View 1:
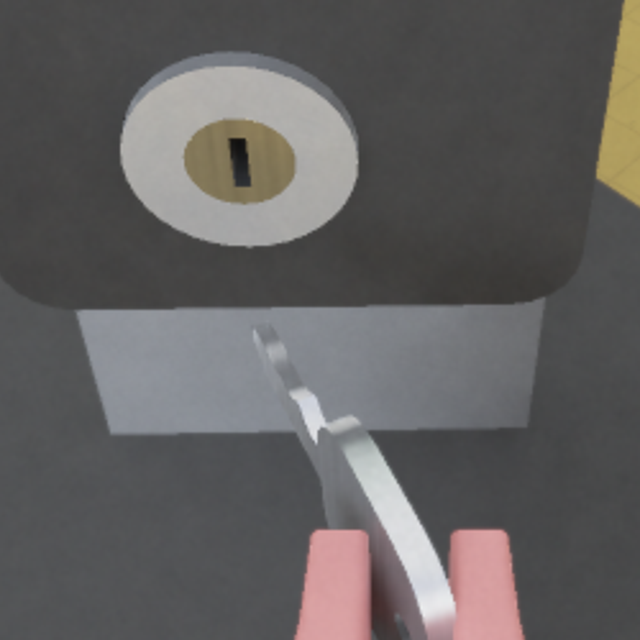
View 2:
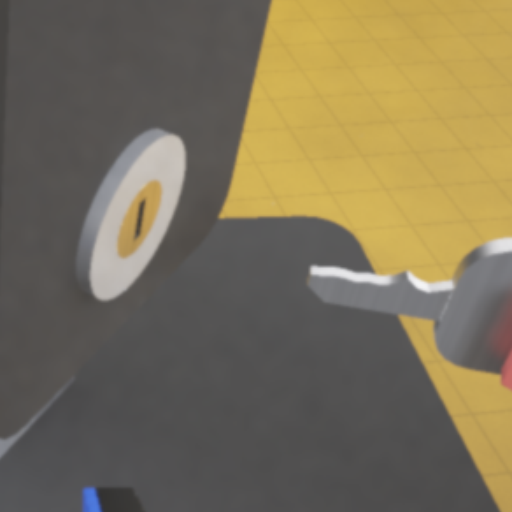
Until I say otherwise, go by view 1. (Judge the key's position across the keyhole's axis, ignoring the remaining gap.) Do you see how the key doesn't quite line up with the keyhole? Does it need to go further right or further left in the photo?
It needs to go further left.
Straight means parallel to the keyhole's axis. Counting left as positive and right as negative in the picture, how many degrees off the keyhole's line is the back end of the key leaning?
-24°
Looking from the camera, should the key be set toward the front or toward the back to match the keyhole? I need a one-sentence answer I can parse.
It should be set toward the back.
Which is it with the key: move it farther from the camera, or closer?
Move it farther from the camera, 1 mm.
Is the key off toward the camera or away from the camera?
toward the camera
